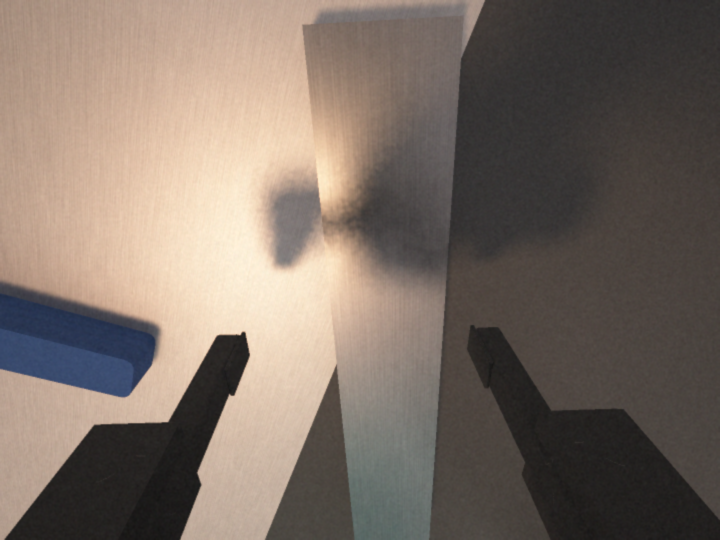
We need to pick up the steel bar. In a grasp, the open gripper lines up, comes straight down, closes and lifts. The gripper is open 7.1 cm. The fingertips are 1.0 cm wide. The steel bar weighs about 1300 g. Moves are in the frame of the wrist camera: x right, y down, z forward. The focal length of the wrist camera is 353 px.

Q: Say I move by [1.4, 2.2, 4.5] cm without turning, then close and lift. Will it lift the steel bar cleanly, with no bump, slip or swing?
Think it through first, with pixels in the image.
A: Open fingertips: [311, 370] and [468, 365]
Their height above the table: 0.7 cm
Way in: clear.
The fingers overlap it by 0.8 cm from their tips.
Width at the pads: 4.3 cm
Once gripped, the pads press on it head-on.
Weight: about 1300 g
Center of mass: [387, 368], 0.2 cm horizontally from the middle of where it's gripped
The pads can hold that.
Answer: Yes

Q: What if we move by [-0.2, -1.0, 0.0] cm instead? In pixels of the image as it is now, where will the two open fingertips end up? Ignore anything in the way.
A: [243, 310] and [463, 304]

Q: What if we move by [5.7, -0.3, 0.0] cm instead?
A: [424, 334] and [643, 328]
